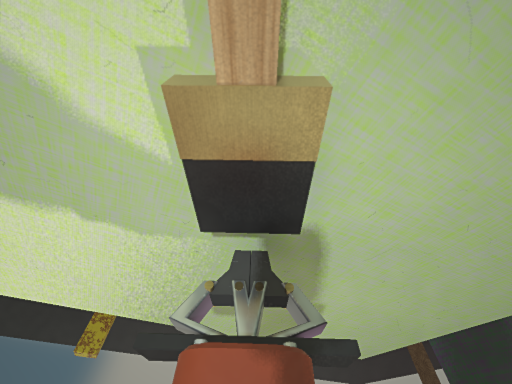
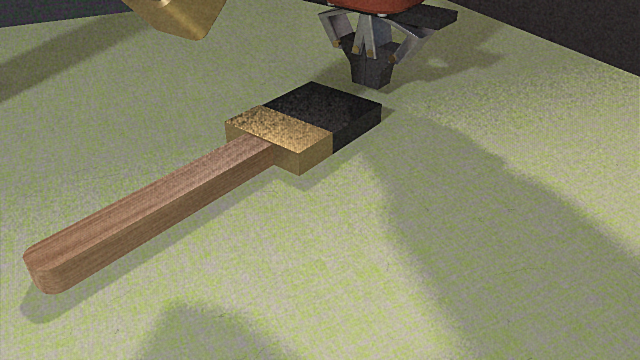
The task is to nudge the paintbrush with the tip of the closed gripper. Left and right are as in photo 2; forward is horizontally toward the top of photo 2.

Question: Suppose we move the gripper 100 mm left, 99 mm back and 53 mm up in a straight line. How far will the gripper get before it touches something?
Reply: All the way
